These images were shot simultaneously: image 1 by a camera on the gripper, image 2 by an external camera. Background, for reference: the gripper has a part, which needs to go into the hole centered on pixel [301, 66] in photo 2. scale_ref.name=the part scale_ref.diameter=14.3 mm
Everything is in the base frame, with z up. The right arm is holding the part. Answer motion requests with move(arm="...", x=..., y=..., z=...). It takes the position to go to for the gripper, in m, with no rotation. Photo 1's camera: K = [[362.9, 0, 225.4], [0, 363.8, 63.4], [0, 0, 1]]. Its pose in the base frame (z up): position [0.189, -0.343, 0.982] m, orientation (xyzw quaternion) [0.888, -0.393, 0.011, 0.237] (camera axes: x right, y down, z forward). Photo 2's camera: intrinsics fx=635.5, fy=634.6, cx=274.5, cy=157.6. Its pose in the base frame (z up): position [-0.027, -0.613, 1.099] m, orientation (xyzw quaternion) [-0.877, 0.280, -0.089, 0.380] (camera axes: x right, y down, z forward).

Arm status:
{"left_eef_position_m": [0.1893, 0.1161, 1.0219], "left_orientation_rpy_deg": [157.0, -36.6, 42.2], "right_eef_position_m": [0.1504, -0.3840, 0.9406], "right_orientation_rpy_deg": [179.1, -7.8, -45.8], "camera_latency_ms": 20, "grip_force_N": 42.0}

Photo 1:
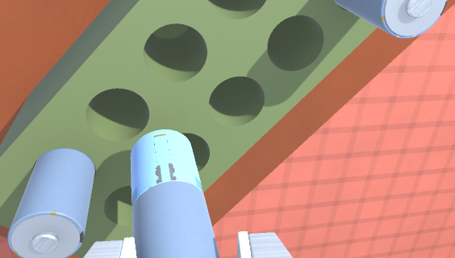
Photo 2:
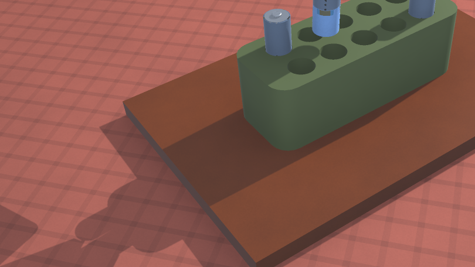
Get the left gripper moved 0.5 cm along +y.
move(arm="left", x=0.1893, y=0.1211, z=1.0219)

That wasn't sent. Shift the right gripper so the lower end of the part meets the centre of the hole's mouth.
move(arm="right", x=0.1274, y=-0.3935, z=0.9326)
